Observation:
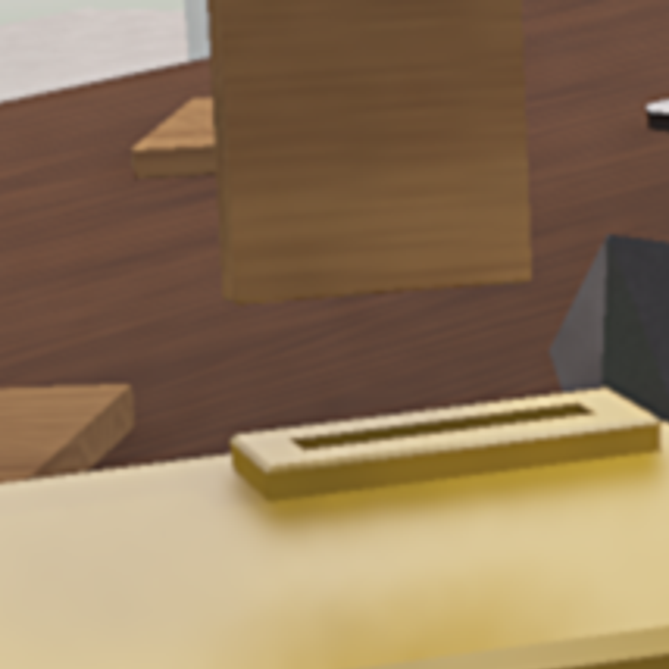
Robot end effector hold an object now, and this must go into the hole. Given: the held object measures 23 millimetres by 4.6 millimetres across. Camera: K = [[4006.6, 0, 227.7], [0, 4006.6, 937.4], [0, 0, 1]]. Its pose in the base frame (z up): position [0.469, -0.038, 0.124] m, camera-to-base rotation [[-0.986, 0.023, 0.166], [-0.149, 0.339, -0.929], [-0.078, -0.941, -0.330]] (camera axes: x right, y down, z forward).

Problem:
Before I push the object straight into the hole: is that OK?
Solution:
Not yet. Tilt the object's top 5° toward the viewer, pivoting on its tip. Move the object 4.3 mm to the right. Then slide it straight in.
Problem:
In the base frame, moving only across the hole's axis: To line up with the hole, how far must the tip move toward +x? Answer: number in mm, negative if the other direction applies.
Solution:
-4.3
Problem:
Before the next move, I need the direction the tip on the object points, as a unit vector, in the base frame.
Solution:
[0.01, 0.08, -1.00]
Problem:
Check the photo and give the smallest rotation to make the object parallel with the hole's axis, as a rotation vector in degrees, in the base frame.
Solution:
[-5, 1, 0]
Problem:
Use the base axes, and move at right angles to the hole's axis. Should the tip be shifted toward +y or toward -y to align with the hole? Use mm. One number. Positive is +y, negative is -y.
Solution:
-0.7
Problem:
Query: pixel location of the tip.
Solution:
(377, 290)
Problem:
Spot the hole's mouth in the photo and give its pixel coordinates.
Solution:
(443, 426)
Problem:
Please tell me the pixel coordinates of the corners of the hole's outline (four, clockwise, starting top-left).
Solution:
(288, 438), (578, 402), (598, 413), (303, 451)
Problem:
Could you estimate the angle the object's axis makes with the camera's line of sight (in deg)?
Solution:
84°
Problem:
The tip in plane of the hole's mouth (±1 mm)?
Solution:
no
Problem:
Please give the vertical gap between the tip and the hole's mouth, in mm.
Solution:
10.8 mm
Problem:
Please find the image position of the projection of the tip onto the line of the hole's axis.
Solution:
(434, 285)
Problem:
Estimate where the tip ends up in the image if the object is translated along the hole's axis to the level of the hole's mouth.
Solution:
(386, 430)
